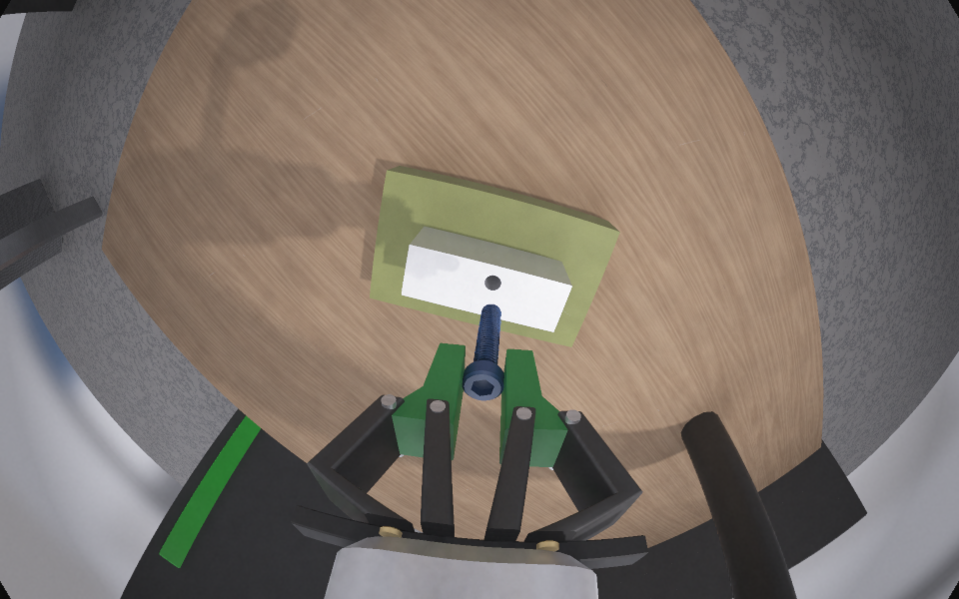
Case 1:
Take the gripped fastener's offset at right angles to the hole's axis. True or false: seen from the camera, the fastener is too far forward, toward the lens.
True

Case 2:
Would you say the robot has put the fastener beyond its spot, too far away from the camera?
No

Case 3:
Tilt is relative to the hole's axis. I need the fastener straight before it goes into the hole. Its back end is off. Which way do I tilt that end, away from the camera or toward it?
Toward the camera.

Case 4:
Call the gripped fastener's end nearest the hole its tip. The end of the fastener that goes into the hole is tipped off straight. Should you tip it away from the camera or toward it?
away

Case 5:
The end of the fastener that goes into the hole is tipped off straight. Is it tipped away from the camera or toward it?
toward
